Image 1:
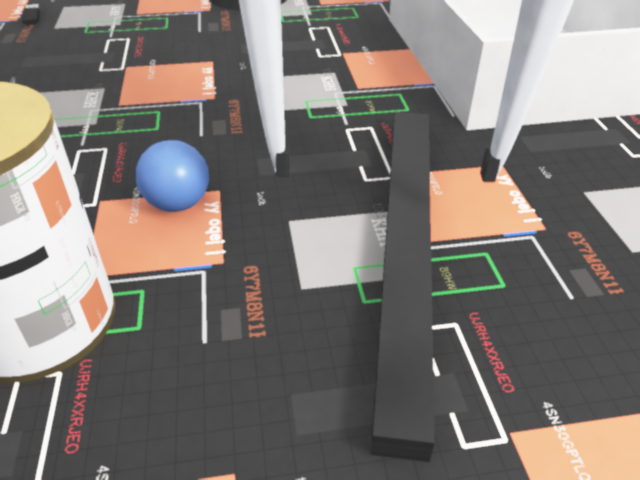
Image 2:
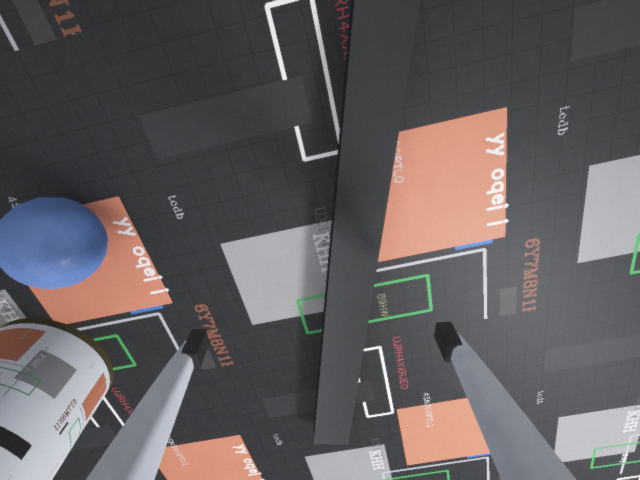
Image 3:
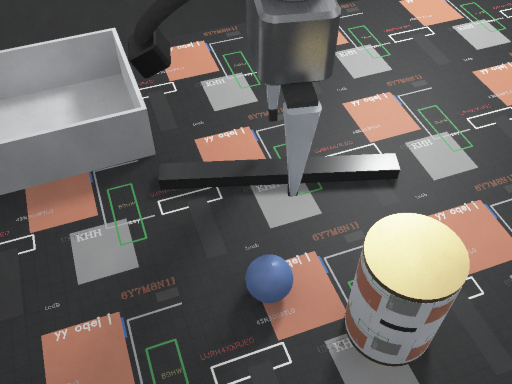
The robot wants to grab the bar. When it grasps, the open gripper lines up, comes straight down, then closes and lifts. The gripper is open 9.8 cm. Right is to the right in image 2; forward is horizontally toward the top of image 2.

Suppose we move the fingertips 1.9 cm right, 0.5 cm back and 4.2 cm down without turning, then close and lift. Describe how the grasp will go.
It's held firmly, and lifts cleanly.

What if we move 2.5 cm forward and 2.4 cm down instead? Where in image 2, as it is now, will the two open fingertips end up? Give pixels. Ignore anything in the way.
(214, 258) and (426, 251)

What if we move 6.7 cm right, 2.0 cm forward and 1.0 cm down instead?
(363, 282) and (587, 275)

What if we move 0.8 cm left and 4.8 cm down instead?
(216, 276) and (393, 270)

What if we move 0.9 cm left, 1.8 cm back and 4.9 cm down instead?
(219, 302) and (388, 297)

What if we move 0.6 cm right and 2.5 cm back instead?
(229, 377) and (440, 370)

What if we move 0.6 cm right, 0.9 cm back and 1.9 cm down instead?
(233, 322) and (431, 316)
